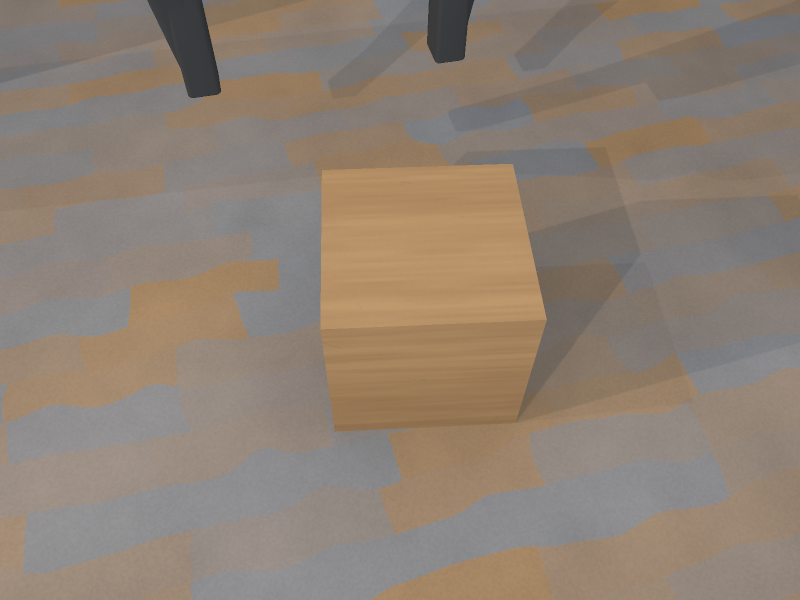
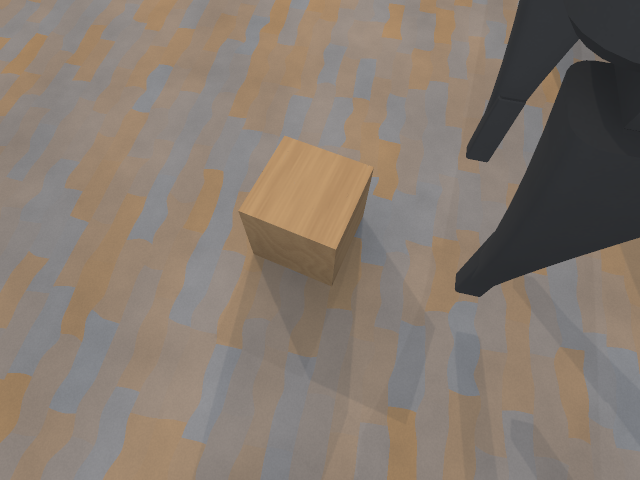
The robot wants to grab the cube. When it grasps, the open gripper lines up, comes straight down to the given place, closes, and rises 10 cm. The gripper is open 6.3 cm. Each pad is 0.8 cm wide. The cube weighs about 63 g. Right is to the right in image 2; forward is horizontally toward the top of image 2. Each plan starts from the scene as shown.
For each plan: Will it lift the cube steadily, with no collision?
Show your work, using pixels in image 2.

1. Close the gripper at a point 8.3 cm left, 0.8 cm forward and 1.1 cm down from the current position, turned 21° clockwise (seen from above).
Open fingertips: (257, 256) and (332, 167)
Their height above the table: 2.9 cm
Way in: clear.
The fingers overlap it by 1.8 cm from their tips.
Width at the pads: 4.9 cm
Once gripped, the pads press on it about 10° from head-on.
Weight: about 63 g
Center of mass: (309, 213), 0.5 cm horizontally from the middle of where it's gripped
The pads can hold that.
Answer: Yes

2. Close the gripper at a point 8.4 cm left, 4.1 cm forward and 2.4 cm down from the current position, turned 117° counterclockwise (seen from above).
Open fingertips: (243, 182) and (351, 160)
Their height above the table: 1.6 cm
Way in: clear.
The fingers overlap it by 3.1 cm from their tips.
They meet a corner or a slope.
That's too steep for friction to hold.
Answer: No

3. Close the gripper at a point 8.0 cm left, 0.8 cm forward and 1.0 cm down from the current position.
Open fingertips: (286, 265) and (317, 159)
Their height above the table: 3.0 cm
Way in: clear.
The fingers overlap it by 1.8 cm from their tips.
Width at the pads: 4.9 cm
Once gripped, the pads press on it about 10° from head-on.
Weight: about 63 g
Center of mass: (309, 213), 0.3 cm horizontally from the middle of where it's gripped
The pads can hold that.
Answer: Yes

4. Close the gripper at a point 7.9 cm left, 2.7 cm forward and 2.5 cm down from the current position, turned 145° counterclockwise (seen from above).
Open fingertips: (262, 225) and (348, 162)
Their height above the table: 1.5 cm
Way in: a finger hits the cube at (244, 210).
Answer: No

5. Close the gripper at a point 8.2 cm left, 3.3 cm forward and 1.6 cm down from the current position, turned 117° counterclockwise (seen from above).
Open fingertips: (242, 185) and (356, 163)
Their height above the table: 2.4 cm
Way in: clear.
The fingers overlap it by 2.3 cm from their tips.
They meet a corner or a slope.
That's too steep for friction to hold.
Answer: No
